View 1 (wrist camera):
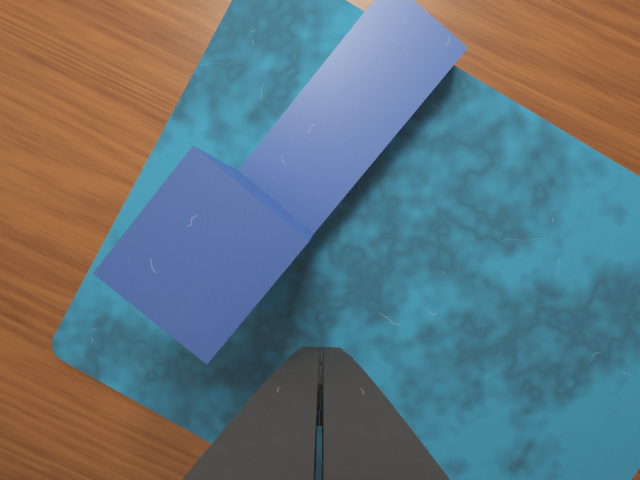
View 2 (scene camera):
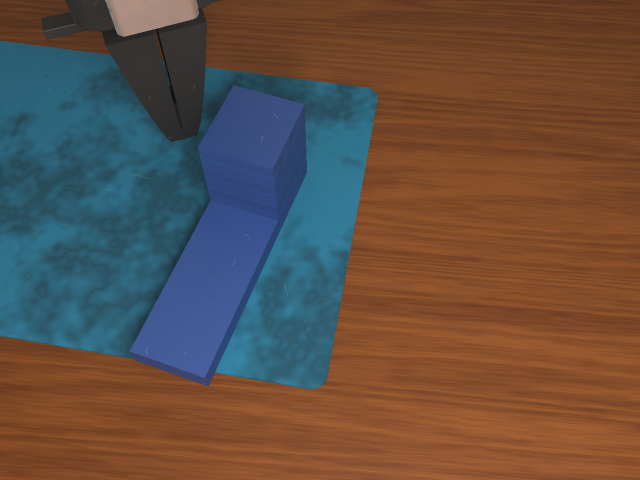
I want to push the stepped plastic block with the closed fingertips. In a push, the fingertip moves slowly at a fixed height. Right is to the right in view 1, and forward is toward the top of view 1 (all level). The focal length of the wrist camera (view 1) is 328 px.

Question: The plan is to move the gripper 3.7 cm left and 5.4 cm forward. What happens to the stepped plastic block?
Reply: It slides, and turns clockwise by about 30° (seen from above).

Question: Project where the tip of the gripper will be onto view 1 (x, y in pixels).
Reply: (240, 249)

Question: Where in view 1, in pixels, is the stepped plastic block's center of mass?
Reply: (271, 202)

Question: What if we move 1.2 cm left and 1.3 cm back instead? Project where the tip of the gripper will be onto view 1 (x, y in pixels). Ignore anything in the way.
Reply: (294, 390)

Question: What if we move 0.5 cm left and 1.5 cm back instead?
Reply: (309, 394)
